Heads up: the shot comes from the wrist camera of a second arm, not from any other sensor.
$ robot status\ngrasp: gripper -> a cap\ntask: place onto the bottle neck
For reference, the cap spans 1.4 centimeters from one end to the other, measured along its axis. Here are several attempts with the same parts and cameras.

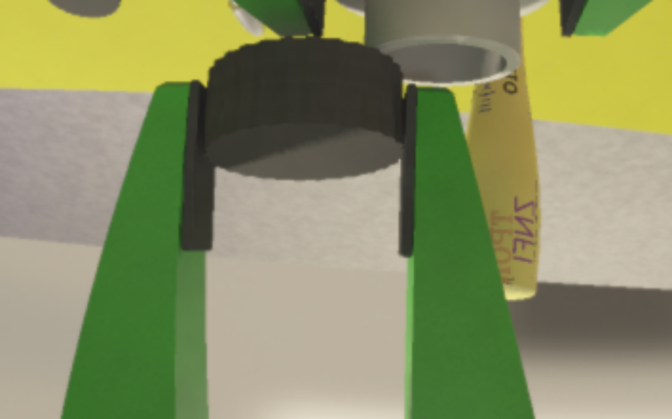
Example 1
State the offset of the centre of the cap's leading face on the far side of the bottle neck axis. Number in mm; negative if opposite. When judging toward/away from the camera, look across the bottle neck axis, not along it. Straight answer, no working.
2.8
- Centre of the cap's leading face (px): [305, 78]
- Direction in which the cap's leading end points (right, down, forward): [-0.05, -0.98, 0.18]
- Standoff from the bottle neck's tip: 2.0 mm

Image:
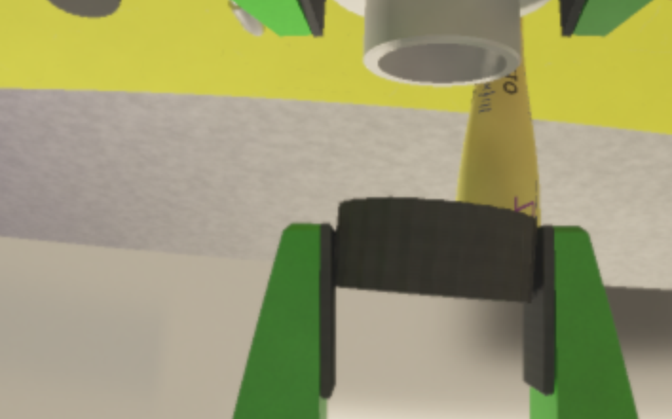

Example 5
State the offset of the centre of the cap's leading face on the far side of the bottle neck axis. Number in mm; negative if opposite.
3.8
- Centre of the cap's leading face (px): [437, 213]
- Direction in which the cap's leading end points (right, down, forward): [0.08, -0.99, 0.11]
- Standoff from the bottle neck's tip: 25.1 mm

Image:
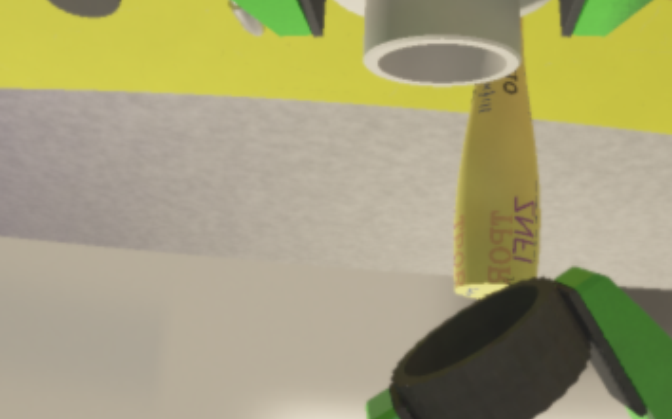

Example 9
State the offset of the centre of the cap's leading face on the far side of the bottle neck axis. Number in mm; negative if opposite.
10.0
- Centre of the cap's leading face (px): [470, 329]
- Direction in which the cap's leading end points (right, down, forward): [-0.53, -0.84, -0.11]
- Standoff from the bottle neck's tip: 45.1 mm
